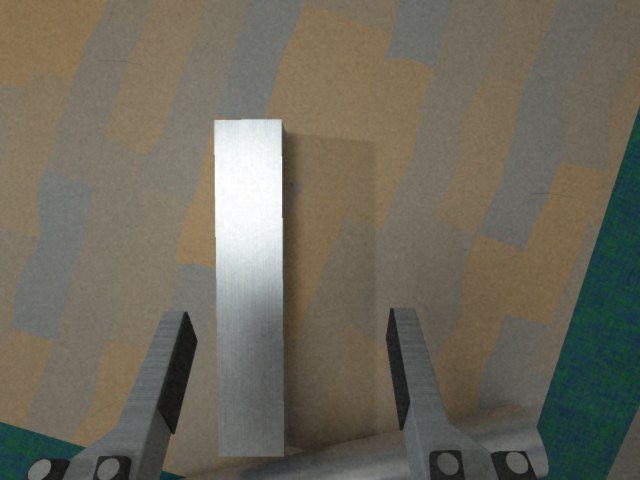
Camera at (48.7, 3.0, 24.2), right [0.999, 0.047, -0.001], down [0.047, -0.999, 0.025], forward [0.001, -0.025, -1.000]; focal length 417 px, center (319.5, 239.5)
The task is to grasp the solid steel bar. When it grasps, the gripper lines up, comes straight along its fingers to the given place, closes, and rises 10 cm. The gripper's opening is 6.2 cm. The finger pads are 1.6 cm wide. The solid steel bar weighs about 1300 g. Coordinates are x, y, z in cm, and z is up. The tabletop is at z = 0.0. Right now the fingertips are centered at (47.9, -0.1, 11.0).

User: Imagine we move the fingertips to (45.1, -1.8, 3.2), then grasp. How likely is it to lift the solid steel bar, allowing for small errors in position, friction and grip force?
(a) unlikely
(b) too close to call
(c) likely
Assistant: b
